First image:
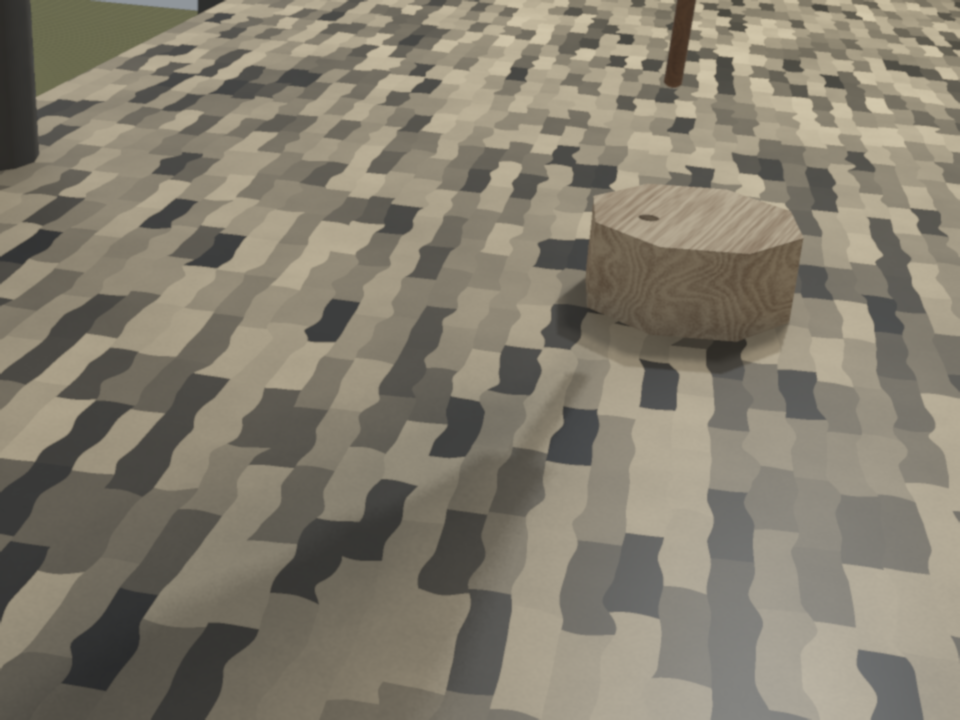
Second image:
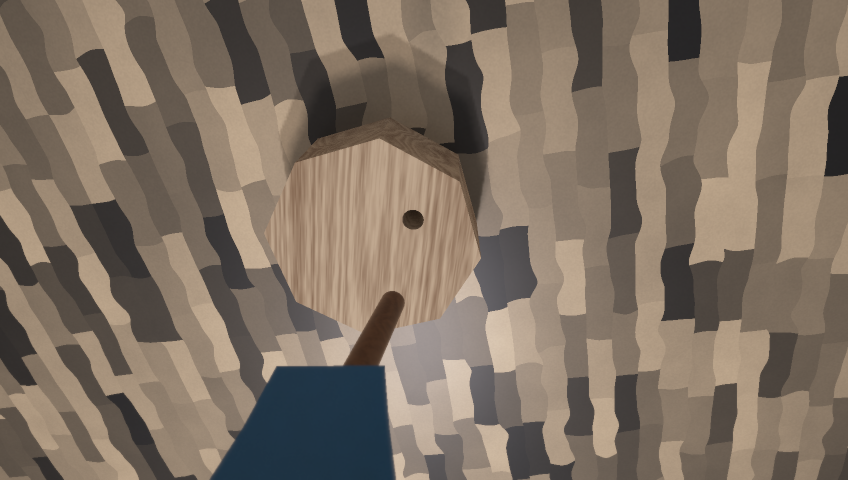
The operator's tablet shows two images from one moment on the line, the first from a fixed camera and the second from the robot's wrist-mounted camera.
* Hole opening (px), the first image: (648, 217)
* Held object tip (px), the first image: (672, 85)
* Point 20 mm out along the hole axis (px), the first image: (656, 154)
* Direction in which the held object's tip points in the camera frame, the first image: [-0.07, 0.80, 0.59]
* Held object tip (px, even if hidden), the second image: (393, 301)
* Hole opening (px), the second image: (413, 219)
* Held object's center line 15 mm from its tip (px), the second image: (379, 328)
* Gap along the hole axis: 40.9 mm
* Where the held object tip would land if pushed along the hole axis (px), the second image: (407, 227)
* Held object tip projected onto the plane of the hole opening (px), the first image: (656, 216)

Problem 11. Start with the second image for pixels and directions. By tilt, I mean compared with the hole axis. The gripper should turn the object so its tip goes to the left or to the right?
So the tip goes to the left.

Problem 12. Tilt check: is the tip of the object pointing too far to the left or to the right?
right

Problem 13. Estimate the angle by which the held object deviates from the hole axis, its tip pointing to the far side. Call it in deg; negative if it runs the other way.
10

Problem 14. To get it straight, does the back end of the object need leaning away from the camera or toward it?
Away from the camera

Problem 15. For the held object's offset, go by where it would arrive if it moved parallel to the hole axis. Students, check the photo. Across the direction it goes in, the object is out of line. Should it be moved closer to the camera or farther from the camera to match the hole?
Closer

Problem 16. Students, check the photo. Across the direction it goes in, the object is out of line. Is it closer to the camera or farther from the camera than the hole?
Farther
